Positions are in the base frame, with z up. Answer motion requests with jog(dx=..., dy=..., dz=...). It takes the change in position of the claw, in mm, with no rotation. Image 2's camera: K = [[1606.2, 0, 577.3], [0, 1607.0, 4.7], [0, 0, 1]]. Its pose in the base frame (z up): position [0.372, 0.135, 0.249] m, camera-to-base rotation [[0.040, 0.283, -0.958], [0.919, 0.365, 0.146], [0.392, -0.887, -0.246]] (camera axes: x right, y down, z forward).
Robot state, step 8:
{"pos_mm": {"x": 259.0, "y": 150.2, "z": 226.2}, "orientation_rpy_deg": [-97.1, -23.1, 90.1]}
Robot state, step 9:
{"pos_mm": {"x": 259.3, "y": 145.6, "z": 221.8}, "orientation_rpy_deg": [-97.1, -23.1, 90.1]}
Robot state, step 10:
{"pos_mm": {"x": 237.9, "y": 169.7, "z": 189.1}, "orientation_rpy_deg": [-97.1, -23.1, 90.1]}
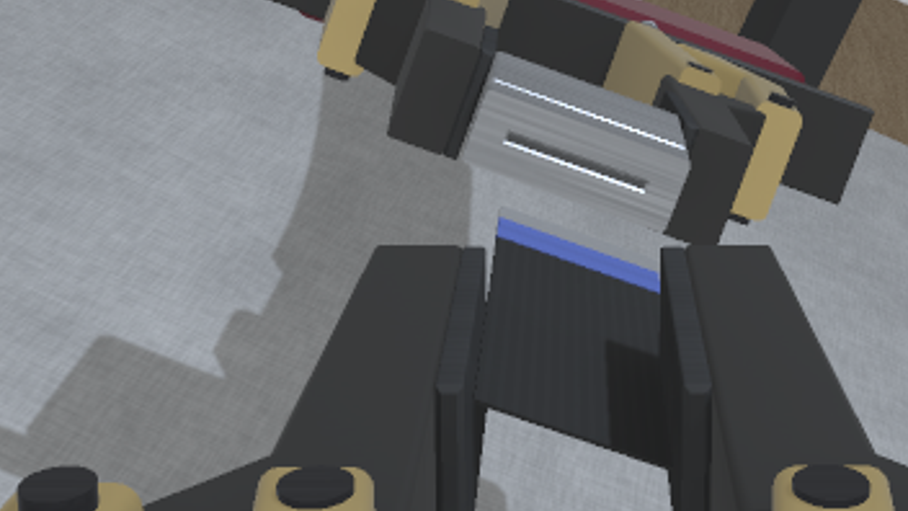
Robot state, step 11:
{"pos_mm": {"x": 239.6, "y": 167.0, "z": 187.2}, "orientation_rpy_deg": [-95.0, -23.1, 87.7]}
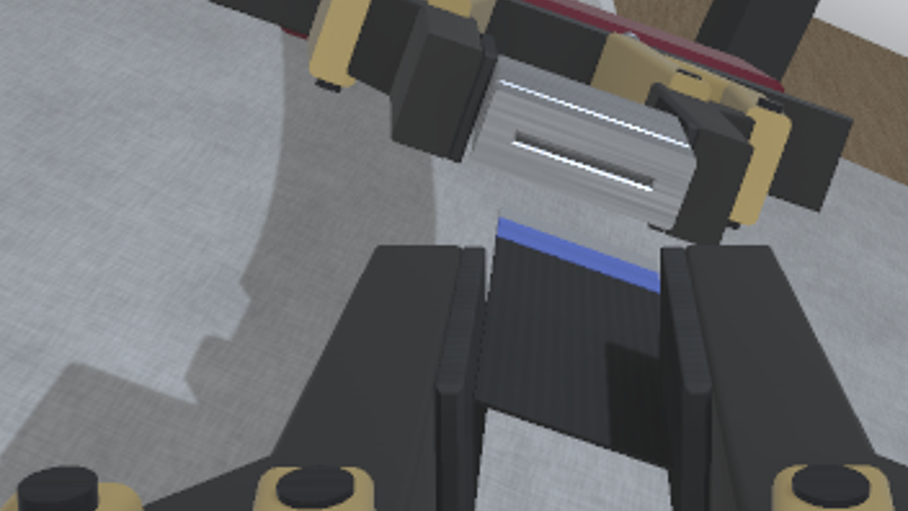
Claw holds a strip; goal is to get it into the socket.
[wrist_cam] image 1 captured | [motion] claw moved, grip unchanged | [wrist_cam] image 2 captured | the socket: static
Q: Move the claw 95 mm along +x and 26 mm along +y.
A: jog(dx=95.0, dy=26.0, dz=0.0)
